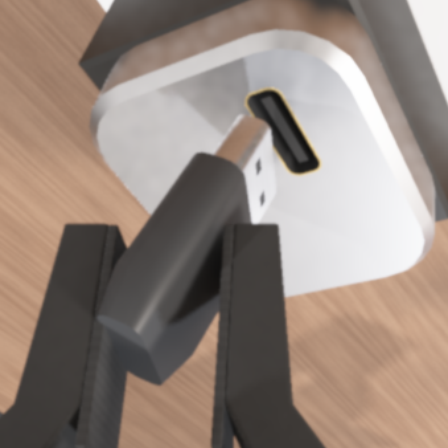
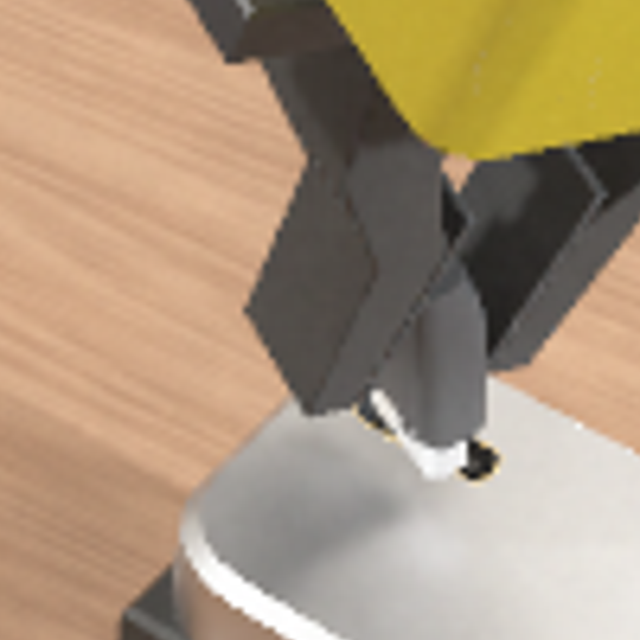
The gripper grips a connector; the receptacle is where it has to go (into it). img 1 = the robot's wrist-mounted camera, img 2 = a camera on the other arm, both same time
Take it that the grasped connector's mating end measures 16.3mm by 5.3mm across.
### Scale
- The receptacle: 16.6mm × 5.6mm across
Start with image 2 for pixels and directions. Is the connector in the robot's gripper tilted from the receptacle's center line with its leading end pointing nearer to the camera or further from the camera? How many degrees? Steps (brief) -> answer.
Leading end at [412, 417]
10 mm back along its center line: [409, 370]
If it were straight, that would be at [428, 352]
The difference has a component of 18.3 px nearer to the camera
At about 6.5 px/mm, that's 18.3 / 6.5 = 2.8 mm
Its back end leans asin(2.8 / 10) = 16° that way, so its leading end points further from the camera
Answer: further, 16 deg

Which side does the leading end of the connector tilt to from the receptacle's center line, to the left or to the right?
right

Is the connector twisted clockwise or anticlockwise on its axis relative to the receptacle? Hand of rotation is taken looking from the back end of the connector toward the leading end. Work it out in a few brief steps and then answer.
Across its leading end, its midline runs from [391, 428] to [433, 405]
Matched to the receptacle, that would run from [399, 435] to [425, 399]
So it's rolled about 26° clockwise
Answer: clockwise

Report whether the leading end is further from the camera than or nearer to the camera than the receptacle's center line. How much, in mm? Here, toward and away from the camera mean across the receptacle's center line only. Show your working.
Image 2: leading end at [412, 417], receptacle at [427, 435]
Image 1: leading end at [258, 155], receptacle at [284, 134]
Let g be the gap along the axis, d the offset away from image 2's camera, and s the offset to the right in image 2
s ≈ -2.0 mm
In image 2 it looks 1.5 mm out along the axis: 0.71 g + 0.71 d = 1.5
In image 1 it looks 4.0 mm out along the axis: 0.65 g - 0.65 d + 0.4 s = 4.0
Solving: g = 4.7 mm, d = -2.6 mm
Answer: nearer, 2.6 mm
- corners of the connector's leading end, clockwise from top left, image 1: [236, 110], [270, 121], [277, 196], [247, 186]
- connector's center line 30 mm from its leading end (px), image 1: [155, 315]
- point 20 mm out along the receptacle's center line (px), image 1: [264, 229]
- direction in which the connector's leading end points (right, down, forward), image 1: [0.41, -0.76, 0.50]
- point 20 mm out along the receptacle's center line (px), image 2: [460, 305]
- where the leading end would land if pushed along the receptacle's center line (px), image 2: [405, 447]
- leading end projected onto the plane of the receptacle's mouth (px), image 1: [263, 135]

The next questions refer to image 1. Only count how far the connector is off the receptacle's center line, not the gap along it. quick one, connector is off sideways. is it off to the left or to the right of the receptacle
to the left

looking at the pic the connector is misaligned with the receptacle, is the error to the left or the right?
to the left

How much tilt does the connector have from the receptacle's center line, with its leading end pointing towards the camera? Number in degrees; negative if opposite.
10

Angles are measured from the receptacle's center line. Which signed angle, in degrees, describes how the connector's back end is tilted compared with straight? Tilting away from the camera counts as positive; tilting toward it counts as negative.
+10°
